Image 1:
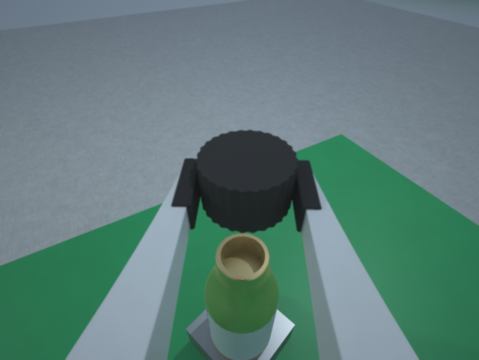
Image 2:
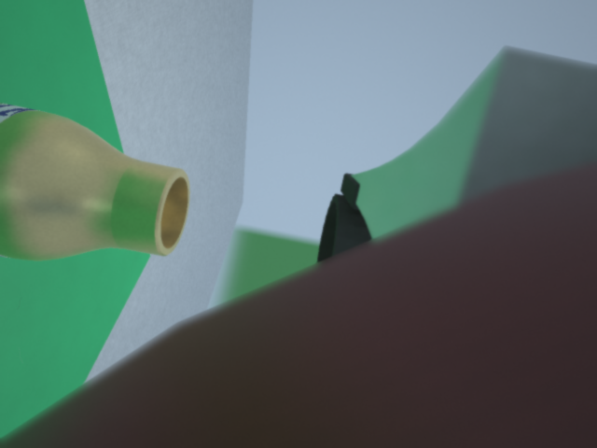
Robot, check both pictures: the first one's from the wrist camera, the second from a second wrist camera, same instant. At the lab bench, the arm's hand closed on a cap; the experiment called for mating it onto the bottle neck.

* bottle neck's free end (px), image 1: (242, 254)
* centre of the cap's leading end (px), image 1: (246, 197)
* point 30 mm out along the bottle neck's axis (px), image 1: (243, 222)
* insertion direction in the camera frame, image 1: [0.00, 0.73, 0.68]
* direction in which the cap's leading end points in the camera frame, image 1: [0.00, 0.75, 0.67]
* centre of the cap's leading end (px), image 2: (325, 248)
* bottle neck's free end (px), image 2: (175, 212)
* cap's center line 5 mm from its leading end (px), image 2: (339, 251)
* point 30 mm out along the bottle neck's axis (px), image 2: (258, 229)
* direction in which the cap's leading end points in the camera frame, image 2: [-0.98, -0.18, -0.05]
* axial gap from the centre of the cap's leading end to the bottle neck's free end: 54.4 mm
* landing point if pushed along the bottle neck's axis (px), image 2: (169, 218)
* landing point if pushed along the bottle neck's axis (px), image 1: (243, 263)
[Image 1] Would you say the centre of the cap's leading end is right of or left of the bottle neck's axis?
right
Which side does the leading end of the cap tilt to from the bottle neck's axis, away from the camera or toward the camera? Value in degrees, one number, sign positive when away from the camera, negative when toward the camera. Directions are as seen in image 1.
-1
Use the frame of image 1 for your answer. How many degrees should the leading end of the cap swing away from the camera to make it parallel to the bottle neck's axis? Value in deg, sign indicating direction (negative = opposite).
1
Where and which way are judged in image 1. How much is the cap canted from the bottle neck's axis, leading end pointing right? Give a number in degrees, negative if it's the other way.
1
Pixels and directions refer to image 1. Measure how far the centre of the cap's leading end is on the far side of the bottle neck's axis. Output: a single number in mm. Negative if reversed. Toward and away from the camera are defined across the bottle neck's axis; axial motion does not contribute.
-5.5
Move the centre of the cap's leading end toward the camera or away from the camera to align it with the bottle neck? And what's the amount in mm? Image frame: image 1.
away, 5.5 mm
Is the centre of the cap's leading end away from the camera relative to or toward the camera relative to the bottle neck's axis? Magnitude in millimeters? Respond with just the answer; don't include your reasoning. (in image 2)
toward, 5.0 mm
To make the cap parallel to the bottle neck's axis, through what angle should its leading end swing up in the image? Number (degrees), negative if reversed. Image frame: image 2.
1
